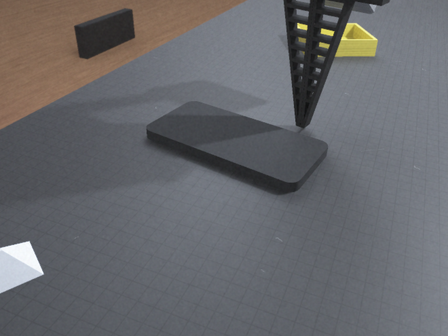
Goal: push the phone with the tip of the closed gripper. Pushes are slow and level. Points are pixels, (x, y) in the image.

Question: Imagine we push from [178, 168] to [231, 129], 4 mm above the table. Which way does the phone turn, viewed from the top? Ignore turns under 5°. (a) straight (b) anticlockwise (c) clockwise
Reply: c
